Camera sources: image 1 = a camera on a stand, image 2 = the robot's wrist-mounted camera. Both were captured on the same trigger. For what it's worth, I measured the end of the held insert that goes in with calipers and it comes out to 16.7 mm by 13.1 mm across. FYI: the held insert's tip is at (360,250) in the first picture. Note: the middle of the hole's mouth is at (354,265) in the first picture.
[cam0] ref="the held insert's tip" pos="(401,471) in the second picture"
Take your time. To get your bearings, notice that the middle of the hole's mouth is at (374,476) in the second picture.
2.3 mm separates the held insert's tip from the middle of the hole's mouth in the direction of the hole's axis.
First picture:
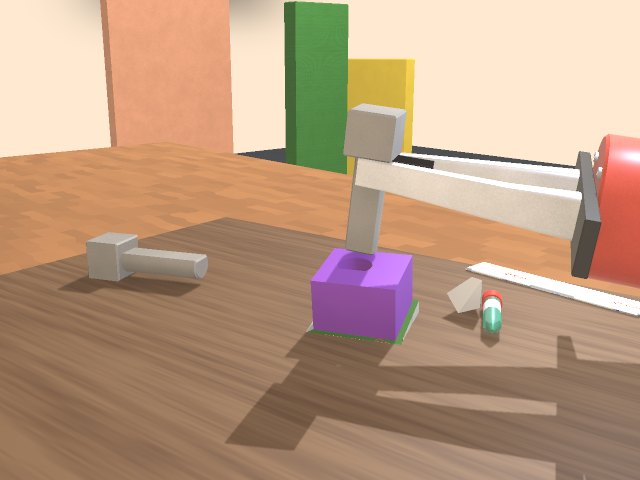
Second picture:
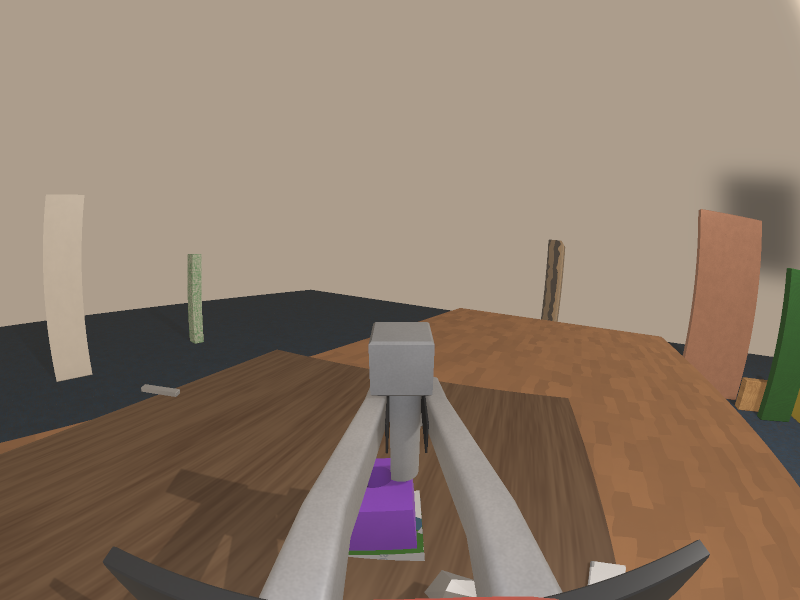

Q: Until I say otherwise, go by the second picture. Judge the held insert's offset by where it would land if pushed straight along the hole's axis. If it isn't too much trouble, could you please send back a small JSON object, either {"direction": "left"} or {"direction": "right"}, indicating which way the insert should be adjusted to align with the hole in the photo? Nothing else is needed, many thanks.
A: {"direction": "left"}
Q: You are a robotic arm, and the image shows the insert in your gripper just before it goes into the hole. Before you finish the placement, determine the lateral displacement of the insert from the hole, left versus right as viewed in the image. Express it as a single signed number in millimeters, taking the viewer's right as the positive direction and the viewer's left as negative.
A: +13.0 mm
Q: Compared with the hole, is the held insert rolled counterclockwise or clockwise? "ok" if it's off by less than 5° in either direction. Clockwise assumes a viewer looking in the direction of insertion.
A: ok
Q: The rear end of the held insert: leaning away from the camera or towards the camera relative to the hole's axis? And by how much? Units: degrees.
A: towards, 8°
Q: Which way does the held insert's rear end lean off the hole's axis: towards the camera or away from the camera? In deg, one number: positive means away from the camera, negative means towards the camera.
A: -8
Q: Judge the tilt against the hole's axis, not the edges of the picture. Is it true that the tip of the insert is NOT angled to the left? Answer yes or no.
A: no
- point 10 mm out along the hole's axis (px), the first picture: (353,246)
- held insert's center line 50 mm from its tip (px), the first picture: (372,155)
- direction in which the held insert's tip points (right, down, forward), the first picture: [-0.09, 0.93, 0.35]
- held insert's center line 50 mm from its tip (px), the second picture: (401,382)
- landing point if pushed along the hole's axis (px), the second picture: (401,474)
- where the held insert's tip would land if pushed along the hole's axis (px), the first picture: (360,254)
